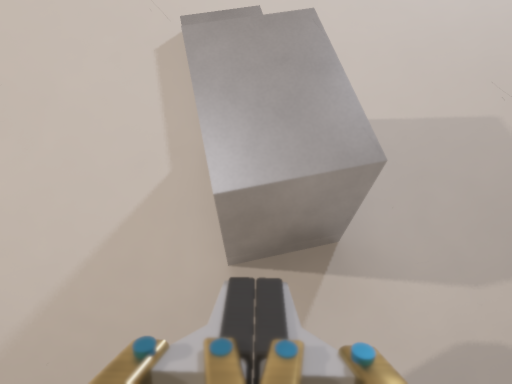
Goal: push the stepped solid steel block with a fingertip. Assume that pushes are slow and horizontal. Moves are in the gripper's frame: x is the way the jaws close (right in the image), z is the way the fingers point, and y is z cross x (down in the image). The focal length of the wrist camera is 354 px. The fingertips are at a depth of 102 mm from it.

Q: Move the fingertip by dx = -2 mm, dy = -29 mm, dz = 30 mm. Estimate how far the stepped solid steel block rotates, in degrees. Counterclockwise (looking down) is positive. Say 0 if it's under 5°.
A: 0
